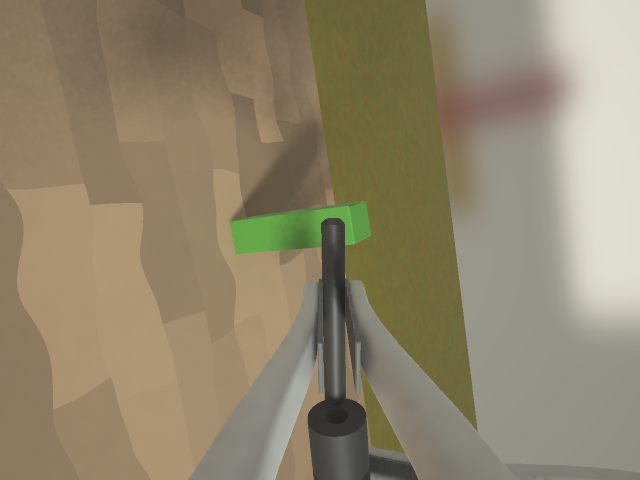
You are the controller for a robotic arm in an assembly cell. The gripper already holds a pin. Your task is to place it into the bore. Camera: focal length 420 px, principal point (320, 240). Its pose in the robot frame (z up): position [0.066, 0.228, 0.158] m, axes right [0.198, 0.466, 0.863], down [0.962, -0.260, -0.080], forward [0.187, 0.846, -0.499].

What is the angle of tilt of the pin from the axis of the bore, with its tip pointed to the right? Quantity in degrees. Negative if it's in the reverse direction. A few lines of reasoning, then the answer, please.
Tip at (335, 400)
50 mm back along its center line: (333, 244)
If it were straight, that would be at (321, 246)
The difference has a component of 11.4 px to the right
At about 3.53 px/mm, that's 11.4 / 3.53 = 3.2 mm
Its rear end leans asin(3.2 / 50) = 4° that way, so its tip points to the left
Answer: -4
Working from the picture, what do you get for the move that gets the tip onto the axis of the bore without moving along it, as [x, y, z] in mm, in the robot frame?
[0.4, -6.0, 3.4]
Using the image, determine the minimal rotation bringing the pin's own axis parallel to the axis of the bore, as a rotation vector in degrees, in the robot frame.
[0, -2, 4]
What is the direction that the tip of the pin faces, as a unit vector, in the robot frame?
[0.98, -0.06, -0.17]
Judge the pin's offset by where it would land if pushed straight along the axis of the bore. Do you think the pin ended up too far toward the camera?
No
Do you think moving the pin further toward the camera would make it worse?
No
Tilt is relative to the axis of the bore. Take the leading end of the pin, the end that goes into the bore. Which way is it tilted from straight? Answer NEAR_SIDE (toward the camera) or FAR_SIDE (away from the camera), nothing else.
NEAR_SIDE
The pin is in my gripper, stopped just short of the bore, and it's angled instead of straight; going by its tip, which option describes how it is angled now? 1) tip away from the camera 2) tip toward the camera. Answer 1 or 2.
2
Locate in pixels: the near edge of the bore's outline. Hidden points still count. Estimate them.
(337, 423)
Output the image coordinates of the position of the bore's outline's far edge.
(336, 408)
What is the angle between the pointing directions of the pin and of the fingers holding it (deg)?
90°
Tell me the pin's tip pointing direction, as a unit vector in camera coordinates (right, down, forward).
[0.02, 0.98, 0.22]
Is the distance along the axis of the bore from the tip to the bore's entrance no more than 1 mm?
Yes
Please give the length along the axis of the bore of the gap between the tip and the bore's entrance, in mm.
0.3 mm
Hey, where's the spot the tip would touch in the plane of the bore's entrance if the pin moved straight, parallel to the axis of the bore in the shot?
(335, 401)
